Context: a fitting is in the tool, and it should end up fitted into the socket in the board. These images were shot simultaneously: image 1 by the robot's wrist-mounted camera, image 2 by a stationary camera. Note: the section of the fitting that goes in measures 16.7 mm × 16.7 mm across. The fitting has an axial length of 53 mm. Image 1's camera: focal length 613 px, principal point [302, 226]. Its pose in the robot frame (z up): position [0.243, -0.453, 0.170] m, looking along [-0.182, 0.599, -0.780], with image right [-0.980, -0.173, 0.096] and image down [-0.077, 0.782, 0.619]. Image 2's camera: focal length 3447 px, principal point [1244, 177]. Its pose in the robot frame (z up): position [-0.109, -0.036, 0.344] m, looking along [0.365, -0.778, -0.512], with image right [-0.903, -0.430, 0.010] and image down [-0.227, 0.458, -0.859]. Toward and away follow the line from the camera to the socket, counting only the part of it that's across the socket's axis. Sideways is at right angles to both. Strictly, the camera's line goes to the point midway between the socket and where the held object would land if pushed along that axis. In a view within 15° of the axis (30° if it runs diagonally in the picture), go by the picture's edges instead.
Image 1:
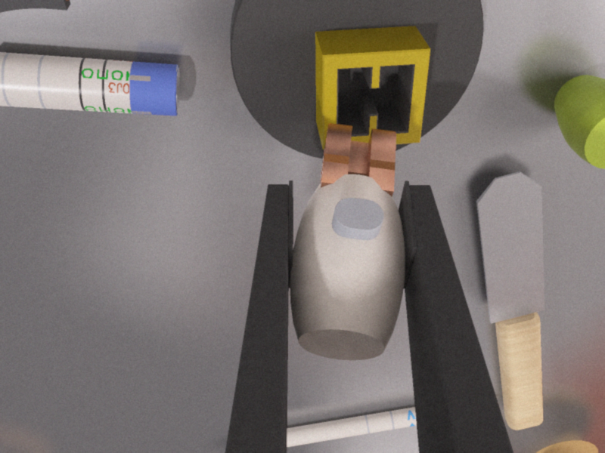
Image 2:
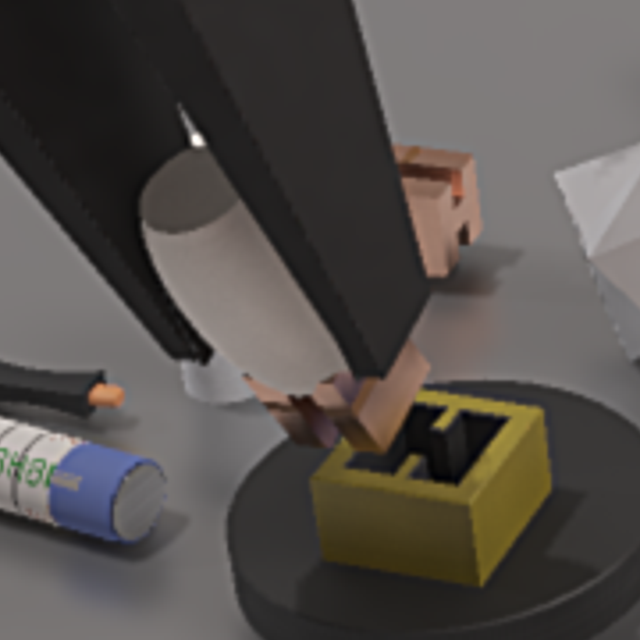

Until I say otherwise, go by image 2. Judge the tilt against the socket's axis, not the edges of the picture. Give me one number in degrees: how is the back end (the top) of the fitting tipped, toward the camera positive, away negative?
+12°
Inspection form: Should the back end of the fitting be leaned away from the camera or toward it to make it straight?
The back end should be leaned 12° away from the camera.
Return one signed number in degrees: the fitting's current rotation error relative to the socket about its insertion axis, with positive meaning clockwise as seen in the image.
5
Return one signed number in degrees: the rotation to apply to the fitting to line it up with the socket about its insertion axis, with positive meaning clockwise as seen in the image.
-5
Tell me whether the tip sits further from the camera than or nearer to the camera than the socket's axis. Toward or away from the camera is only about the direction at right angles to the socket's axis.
nearer
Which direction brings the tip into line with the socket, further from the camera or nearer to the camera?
further
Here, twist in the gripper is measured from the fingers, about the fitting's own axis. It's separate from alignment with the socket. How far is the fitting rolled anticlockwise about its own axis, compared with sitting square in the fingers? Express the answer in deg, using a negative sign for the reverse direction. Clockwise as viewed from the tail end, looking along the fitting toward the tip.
-3
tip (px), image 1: [357, 147]
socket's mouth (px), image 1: [374, 102]
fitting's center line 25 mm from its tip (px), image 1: [350, 230]
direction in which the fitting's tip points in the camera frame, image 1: [0.11, -0.85, 0.52]
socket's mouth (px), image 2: [427, 441]
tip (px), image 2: [365, 408]
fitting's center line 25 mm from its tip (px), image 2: [289, 309]
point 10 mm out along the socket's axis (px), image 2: [420, 389]
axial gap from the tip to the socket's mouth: 10 mm
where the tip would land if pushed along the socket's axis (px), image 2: [373, 461]
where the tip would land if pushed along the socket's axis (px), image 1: [351, 127]
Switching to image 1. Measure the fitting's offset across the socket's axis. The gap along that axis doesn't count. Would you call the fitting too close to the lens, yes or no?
No
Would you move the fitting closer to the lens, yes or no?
Yes
